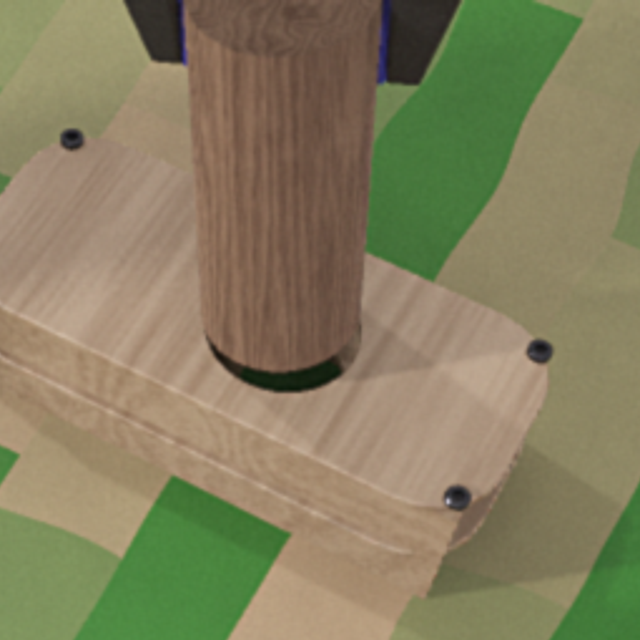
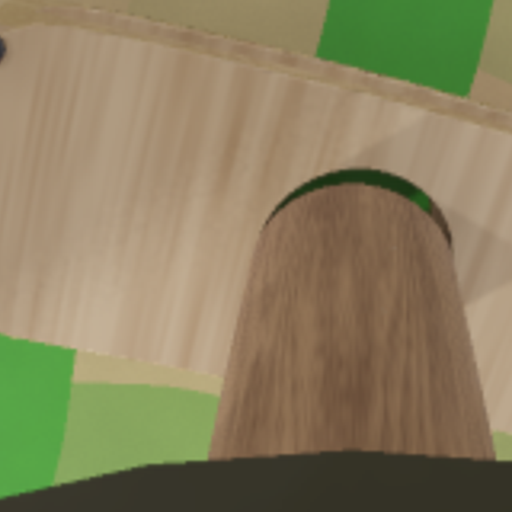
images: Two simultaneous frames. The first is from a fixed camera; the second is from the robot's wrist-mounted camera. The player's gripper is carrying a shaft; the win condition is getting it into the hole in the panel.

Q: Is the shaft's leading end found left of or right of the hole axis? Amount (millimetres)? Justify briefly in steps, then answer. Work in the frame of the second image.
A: Tip at [351, 282], hole at [355, 264]
Gap along the axis ≈ 6.4 mm
Pushed straight in, it lands at [346, 265]
Its miss has a component of 8.6 px left
Scale that way ≈ 6.46 px/mm
Offset = 8.6 / 6.46 = 1.3 mm
Final answer: left, 1.3 mm
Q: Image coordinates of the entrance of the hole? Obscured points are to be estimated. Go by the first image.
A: [283, 328]
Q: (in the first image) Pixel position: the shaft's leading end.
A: [280, 307]
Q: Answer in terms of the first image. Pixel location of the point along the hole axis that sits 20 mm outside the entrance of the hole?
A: [296, 262]
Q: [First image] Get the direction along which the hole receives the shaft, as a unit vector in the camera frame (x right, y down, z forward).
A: [-0.01, 0.47, 0.89]
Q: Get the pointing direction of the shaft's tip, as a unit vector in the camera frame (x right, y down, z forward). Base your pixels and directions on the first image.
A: [0.11, 0.49, 0.87]
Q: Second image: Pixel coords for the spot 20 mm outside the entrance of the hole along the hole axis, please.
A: [373, 320]
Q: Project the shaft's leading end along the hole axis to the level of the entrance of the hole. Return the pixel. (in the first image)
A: [276, 327]
